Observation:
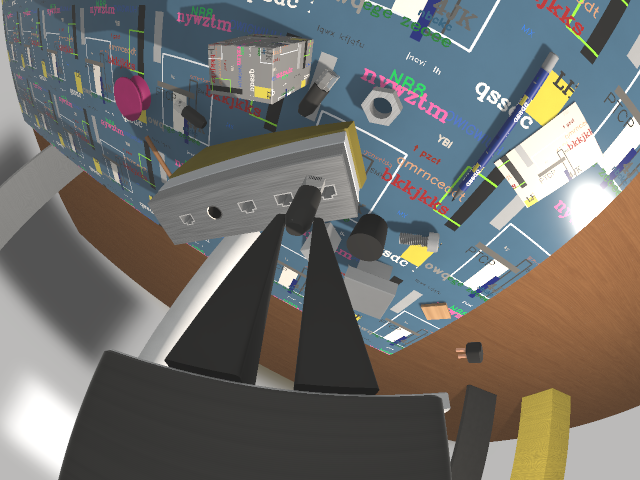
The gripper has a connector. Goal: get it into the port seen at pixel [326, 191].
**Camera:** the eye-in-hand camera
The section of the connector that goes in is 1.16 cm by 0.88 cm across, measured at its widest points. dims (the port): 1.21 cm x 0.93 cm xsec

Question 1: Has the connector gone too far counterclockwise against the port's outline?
No
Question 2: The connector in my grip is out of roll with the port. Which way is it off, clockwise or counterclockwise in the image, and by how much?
Clockwise, by 21°.
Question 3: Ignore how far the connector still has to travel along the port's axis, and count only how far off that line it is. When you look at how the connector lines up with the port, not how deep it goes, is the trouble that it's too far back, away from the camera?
No
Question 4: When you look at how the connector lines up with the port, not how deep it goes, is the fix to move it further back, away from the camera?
Yes
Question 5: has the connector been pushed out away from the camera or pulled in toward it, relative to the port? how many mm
pulled in toward the camera, 16 mm
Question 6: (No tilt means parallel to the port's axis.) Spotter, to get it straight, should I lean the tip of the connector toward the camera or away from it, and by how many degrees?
Away from the camera, 3°
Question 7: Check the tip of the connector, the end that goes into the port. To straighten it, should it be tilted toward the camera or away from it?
Away from it
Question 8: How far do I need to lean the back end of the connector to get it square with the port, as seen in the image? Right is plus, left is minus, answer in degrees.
5°
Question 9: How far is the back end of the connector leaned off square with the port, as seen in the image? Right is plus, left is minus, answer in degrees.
-5°
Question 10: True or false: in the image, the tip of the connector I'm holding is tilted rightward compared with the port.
True
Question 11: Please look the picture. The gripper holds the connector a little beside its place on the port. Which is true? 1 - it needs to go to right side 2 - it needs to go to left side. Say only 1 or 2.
1
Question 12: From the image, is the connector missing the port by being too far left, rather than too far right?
Yes
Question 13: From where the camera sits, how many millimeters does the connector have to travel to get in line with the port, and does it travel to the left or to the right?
8 mm, to the right
